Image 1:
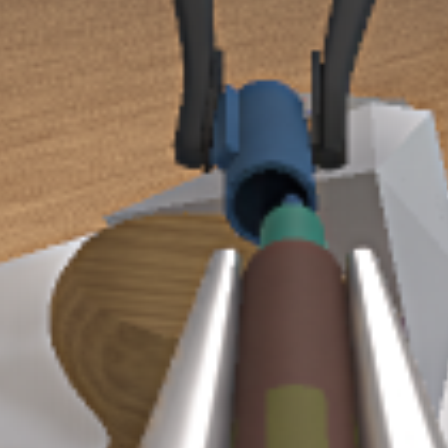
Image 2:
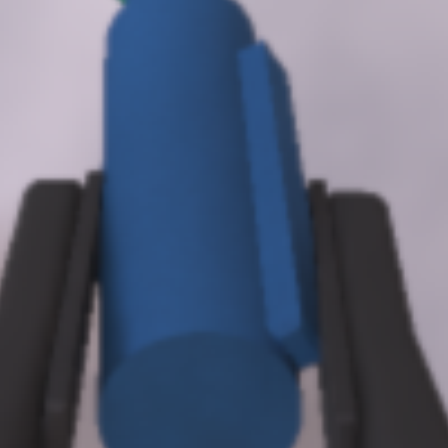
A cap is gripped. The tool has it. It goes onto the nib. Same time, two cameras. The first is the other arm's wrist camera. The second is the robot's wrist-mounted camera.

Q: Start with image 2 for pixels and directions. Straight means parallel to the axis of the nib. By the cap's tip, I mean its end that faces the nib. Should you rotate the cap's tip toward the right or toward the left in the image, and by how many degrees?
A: Toward the right, 2°
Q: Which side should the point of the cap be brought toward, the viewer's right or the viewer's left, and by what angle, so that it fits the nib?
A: The viewer's right, 2°
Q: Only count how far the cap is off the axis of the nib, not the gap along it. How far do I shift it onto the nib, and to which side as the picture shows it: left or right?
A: 3.1 mm to the left
